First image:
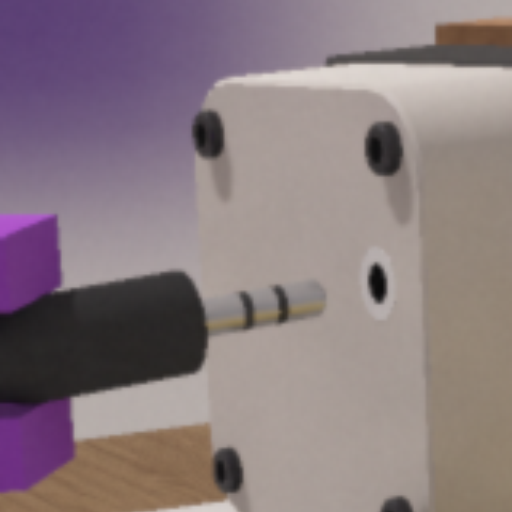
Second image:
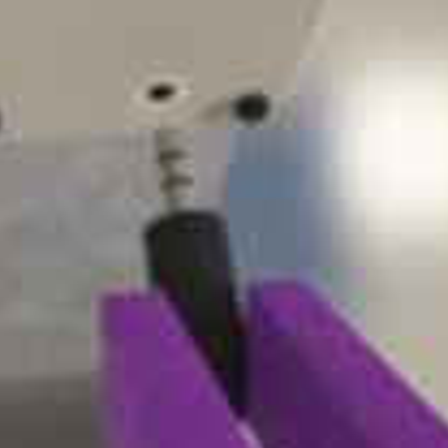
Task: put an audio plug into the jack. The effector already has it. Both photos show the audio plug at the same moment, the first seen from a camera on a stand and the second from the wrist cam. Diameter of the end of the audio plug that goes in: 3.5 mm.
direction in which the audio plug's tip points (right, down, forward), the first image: [0.92, -0.24, 0.32]
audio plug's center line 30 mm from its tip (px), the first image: [25, 352]
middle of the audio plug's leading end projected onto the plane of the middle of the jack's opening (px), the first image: [377, 289]
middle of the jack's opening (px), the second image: [160, 92]
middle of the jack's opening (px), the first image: [378, 283]
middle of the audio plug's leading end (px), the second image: [166, 130]
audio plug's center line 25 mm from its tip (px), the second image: [198, 318]
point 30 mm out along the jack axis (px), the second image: [210, 310]

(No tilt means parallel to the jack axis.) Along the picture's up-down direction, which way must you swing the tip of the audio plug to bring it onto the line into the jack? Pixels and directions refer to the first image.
Downward

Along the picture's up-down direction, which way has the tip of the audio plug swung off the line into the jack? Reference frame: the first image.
Upward
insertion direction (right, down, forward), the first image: [0.92, -0.20, 0.33]
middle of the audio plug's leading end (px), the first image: [320, 297]
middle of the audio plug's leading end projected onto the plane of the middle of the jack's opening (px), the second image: [156, 91]
